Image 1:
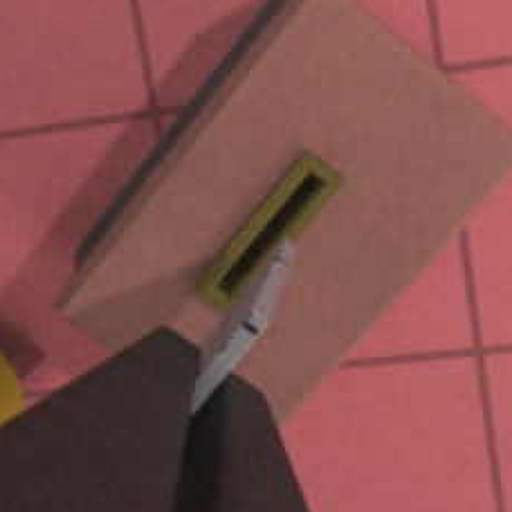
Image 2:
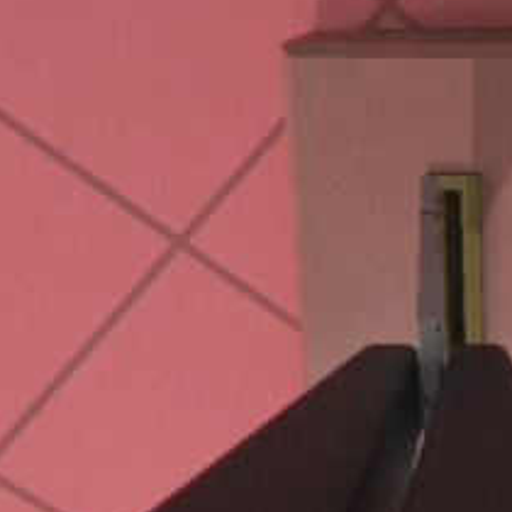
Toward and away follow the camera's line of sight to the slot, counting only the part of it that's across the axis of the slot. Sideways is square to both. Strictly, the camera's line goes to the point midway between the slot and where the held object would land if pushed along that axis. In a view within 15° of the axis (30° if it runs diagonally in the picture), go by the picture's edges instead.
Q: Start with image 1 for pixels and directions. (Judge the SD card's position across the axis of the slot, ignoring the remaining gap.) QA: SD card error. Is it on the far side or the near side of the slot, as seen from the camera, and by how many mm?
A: Far side, 6.2 mm
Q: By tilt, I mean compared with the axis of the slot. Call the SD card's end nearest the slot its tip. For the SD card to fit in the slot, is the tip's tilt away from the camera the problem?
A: Yes
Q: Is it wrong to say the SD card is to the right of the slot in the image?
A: Yes
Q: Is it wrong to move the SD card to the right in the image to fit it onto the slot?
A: No
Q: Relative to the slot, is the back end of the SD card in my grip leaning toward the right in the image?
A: No
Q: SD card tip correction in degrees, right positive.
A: -6
